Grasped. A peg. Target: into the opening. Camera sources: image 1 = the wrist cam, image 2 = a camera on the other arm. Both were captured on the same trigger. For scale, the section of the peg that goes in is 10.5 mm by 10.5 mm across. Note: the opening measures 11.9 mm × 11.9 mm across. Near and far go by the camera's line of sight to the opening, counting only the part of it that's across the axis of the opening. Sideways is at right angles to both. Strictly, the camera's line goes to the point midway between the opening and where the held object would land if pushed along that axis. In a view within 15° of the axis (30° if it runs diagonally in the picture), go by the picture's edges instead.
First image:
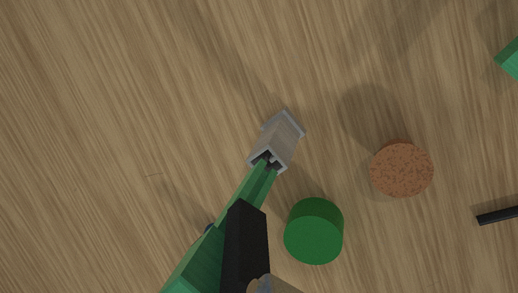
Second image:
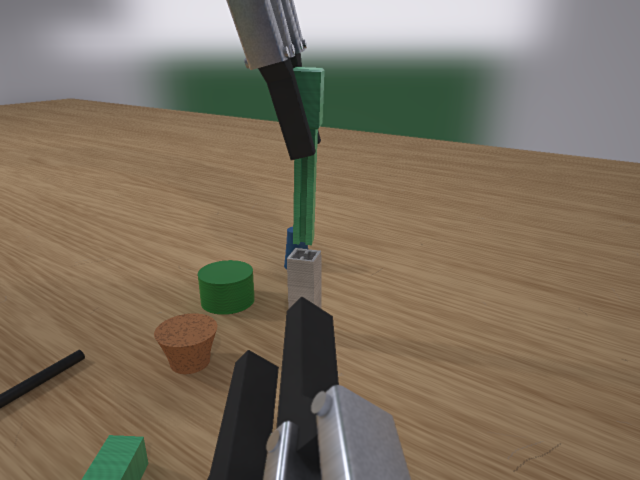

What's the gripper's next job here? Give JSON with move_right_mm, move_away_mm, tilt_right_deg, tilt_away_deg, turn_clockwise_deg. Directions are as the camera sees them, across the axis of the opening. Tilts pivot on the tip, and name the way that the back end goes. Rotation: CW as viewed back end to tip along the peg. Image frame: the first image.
{"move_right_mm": -0.2, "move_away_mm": 0.1, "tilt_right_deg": 2, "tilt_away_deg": 1, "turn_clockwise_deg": 9}

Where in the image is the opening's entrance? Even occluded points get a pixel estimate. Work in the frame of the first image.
(266, 164)

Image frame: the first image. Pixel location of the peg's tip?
(263, 172)

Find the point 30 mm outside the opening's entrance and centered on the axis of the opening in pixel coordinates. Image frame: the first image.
(251, 194)

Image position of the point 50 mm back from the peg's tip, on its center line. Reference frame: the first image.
(230, 228)

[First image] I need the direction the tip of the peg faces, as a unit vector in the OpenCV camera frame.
[0.25, -0.36, 0.90]

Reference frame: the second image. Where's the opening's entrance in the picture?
(304, 254)

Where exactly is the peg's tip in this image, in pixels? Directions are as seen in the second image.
(303, 241)

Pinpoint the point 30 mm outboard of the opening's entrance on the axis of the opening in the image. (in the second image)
(303, 204)

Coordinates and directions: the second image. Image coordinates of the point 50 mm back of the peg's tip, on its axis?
(305, 152)

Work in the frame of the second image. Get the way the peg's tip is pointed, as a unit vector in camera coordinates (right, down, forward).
[-0.04, 0.92, 0.39]

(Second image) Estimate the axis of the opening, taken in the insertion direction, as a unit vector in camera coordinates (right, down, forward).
[0.01, 0.93, 0.38]

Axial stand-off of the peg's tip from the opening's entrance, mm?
8.4 mm

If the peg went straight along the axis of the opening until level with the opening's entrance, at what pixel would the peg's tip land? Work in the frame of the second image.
(304, 254)

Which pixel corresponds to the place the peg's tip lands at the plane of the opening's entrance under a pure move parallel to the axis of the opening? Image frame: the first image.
(266, 164)

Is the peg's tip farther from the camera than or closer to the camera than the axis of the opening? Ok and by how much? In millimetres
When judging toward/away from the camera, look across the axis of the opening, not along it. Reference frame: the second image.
closer, 0.1 mm
